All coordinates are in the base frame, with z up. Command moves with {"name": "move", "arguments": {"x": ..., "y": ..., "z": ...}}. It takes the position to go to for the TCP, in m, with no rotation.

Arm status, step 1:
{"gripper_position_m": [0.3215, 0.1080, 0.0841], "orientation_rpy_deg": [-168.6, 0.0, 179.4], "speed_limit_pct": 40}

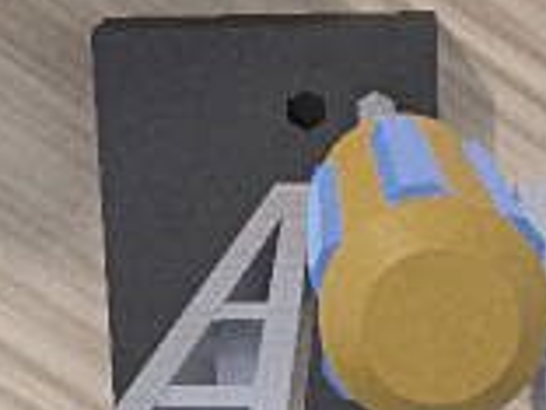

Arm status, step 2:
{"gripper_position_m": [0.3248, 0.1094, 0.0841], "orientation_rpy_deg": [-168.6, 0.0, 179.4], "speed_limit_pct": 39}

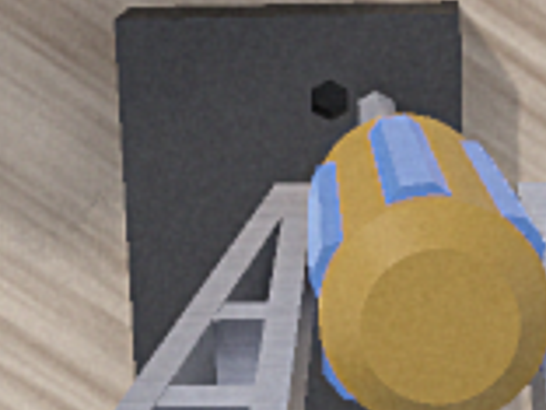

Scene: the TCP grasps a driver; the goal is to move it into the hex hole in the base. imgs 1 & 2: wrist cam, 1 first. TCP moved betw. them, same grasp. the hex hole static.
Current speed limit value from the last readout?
39%
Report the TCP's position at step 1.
[0.3215, 0.1080, 0.0841]
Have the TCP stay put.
{"name": "move", "arguments": {"x": 0.3248, "y": 0.1094, "z": 0.0841}}
